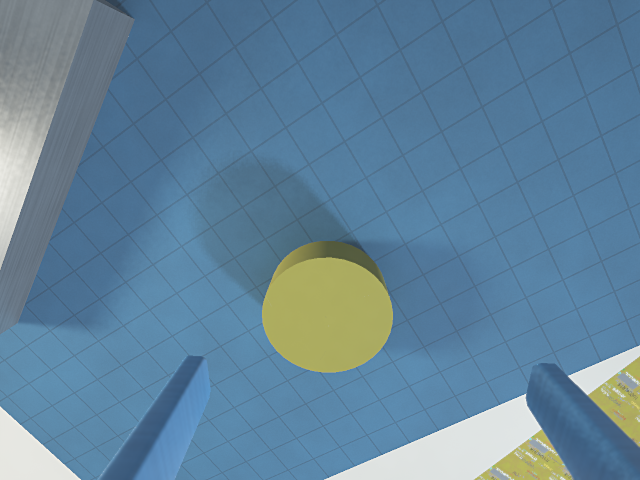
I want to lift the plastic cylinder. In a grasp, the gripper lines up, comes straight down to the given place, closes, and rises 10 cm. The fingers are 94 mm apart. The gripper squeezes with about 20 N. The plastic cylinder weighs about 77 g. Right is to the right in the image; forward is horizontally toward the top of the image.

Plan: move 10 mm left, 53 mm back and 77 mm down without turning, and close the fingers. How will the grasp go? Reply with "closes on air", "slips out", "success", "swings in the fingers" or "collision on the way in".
slips out

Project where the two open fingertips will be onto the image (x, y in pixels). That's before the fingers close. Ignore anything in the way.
[245, 359] and [418, 363]

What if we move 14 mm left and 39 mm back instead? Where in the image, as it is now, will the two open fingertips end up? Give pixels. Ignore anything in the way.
[178, 469] and [462, 478]

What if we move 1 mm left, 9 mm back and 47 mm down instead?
[243, 318] and [464, 321]

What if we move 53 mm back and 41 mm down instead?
[250, 411] and [459, 416]
